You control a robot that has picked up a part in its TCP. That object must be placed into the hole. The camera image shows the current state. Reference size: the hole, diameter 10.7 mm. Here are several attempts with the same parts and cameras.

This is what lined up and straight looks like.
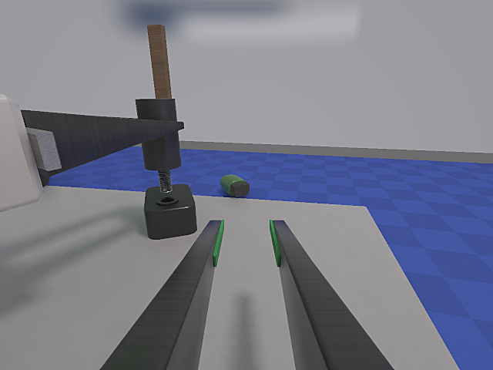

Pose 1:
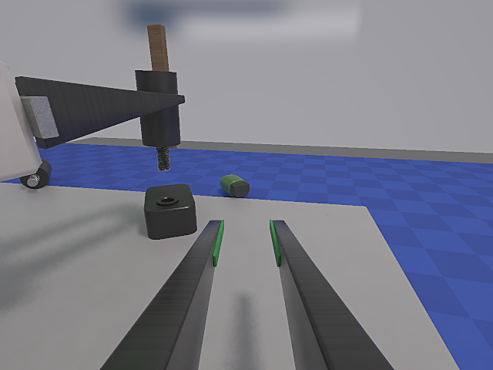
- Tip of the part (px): [164, 169]
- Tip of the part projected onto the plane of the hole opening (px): [167, 199]

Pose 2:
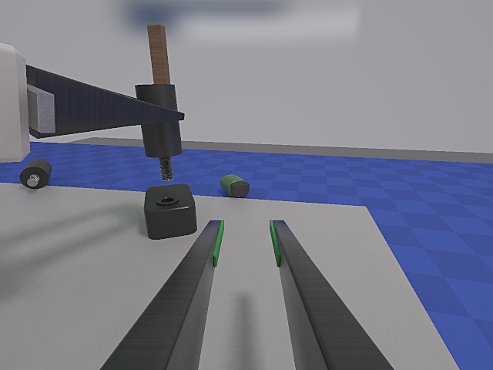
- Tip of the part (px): [167, 179]
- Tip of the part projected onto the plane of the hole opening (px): [170, 199]

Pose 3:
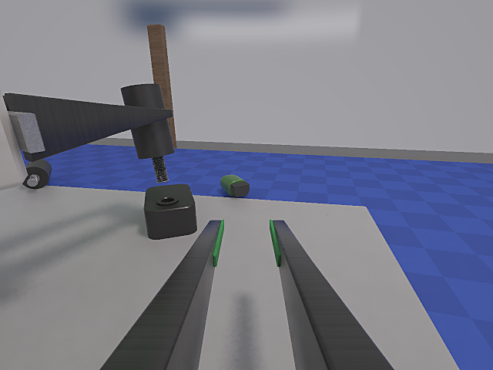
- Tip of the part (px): [162, 181]
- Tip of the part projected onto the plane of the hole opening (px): [165, 200]
